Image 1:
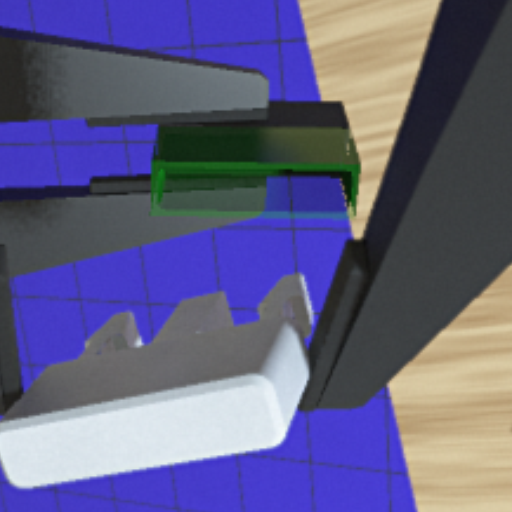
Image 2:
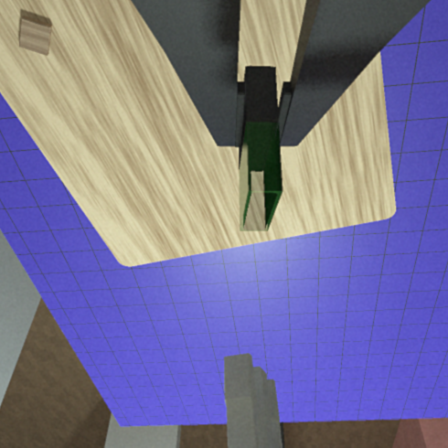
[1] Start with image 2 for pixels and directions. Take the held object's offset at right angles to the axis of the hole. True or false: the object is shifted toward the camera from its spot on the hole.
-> True

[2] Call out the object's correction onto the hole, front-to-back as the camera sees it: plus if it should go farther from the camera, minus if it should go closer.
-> +7.8 mm

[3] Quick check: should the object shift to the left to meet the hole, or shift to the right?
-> It should shift to the right.

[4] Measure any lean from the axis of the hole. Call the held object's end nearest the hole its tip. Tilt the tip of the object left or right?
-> Right

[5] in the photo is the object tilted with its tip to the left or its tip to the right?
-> left

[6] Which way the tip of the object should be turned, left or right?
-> It should be turned to the right.

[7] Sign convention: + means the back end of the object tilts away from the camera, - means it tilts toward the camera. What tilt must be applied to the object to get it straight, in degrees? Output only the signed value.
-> +12

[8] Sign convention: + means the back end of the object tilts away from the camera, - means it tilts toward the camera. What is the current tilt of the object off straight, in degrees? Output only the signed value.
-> -12

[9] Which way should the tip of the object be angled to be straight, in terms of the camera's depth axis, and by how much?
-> Toward the camera, 12°
